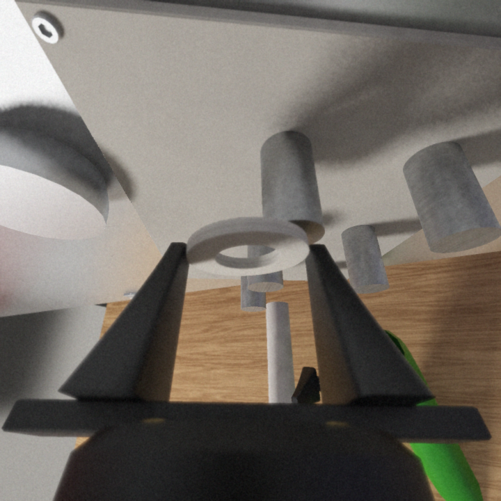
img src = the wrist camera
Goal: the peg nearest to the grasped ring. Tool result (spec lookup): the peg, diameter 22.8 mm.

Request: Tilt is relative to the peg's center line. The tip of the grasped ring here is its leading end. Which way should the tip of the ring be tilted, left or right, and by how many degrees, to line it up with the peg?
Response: Right, 2 degrees
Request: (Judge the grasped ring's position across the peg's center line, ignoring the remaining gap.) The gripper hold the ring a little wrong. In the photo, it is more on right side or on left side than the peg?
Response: Left side
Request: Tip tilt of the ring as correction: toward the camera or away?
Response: As correction, the tip should be tilted 3° away from the camera.
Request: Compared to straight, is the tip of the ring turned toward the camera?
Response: Yes
